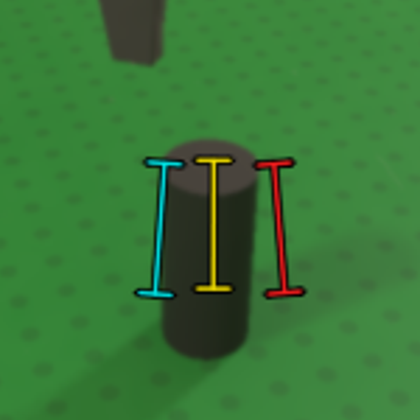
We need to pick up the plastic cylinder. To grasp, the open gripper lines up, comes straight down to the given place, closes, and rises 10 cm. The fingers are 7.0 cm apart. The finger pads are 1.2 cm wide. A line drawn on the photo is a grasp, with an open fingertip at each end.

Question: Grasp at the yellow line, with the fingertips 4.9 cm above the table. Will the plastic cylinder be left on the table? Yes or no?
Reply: No
